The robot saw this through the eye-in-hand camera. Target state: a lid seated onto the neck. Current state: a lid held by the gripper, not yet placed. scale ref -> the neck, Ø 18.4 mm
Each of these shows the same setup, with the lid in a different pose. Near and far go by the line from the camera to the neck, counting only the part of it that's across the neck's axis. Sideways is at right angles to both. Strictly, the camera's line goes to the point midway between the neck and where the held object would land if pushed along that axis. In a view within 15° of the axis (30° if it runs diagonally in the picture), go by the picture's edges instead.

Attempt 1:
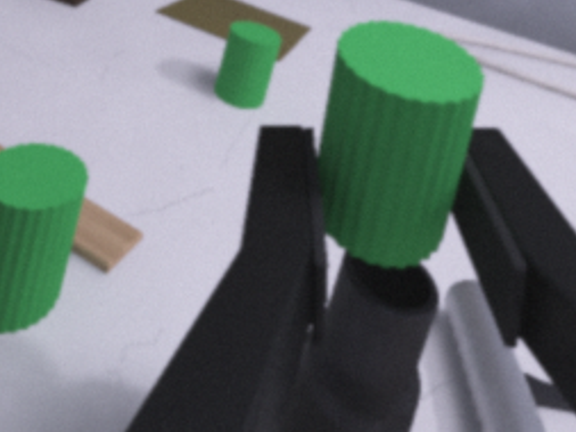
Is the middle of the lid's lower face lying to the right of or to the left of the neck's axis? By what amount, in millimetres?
Left, 6 mm

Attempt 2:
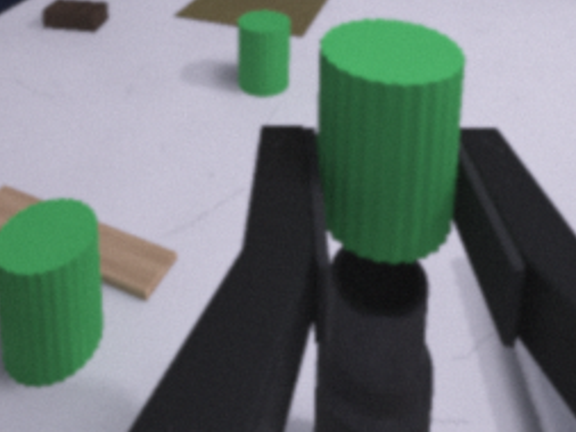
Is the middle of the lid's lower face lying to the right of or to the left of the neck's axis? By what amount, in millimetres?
0 mm

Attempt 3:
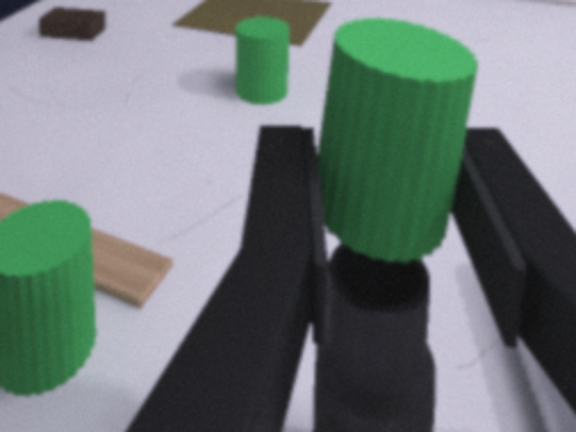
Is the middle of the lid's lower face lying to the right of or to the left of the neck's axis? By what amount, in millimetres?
Left, 1 mm

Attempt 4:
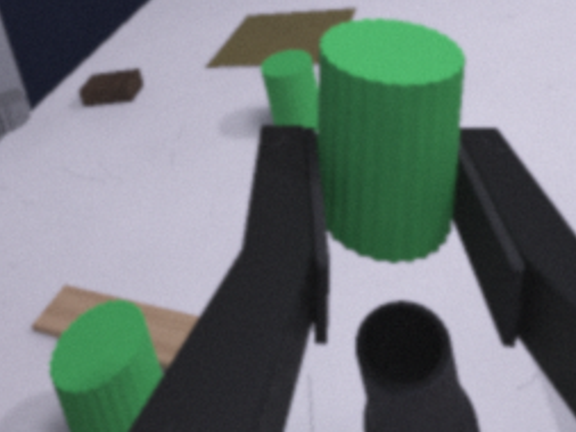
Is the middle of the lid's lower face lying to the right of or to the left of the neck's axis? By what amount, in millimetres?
Right, 2 mm

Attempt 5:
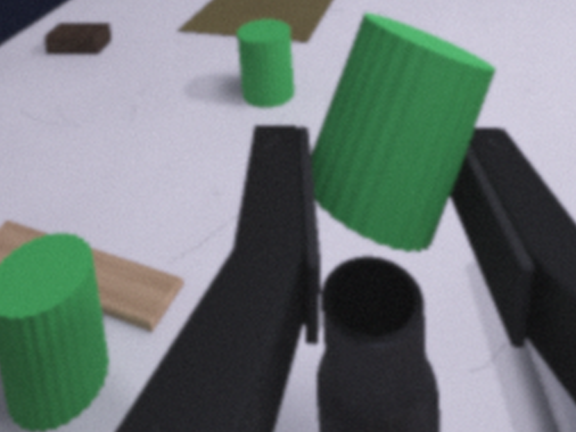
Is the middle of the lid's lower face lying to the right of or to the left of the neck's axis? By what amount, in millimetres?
0 mm

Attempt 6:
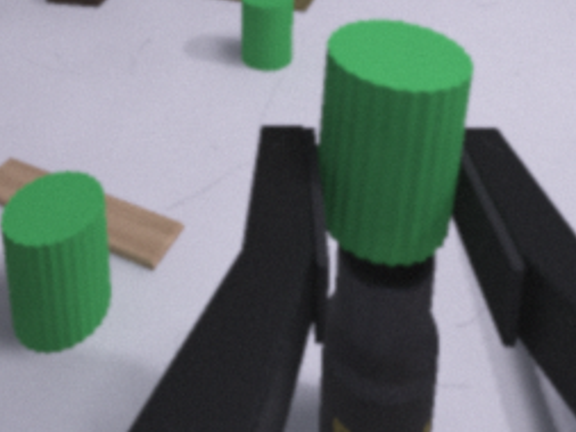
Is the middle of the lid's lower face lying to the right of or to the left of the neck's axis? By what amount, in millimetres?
Left, 2 mm
